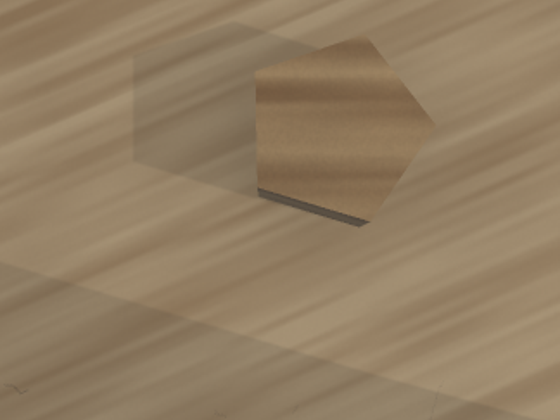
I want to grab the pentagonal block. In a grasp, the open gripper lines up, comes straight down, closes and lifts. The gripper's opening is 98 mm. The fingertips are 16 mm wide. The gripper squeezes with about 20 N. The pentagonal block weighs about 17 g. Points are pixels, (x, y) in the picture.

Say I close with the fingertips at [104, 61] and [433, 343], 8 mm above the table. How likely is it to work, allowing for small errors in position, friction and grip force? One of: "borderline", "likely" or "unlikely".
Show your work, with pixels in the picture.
Way in: clear.
The fingers overlap it by 19 mm from their tips.
They meet a corner or a slope.
That's too steep for friction to hold.
Answer: unlikely
